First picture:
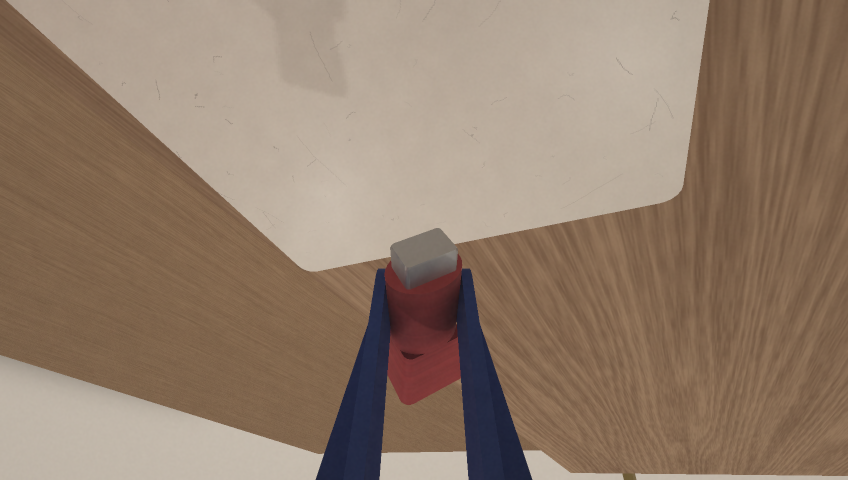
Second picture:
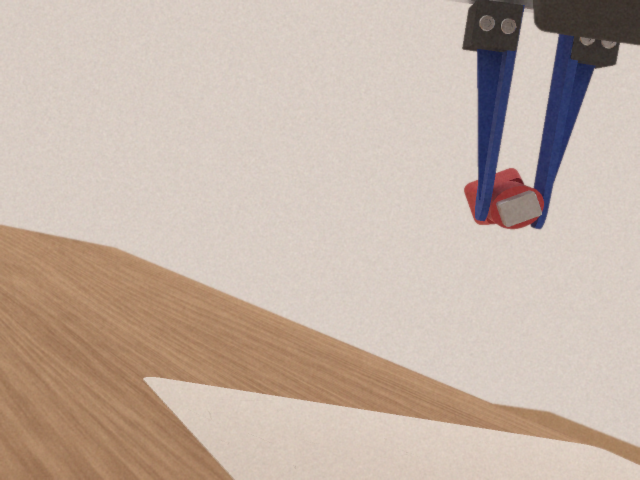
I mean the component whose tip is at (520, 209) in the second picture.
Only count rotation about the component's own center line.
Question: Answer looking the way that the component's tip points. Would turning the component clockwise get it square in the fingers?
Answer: No
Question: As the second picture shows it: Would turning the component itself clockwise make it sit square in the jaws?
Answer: Yes
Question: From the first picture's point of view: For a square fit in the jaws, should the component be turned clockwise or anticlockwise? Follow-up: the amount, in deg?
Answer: Clockwise, 28°
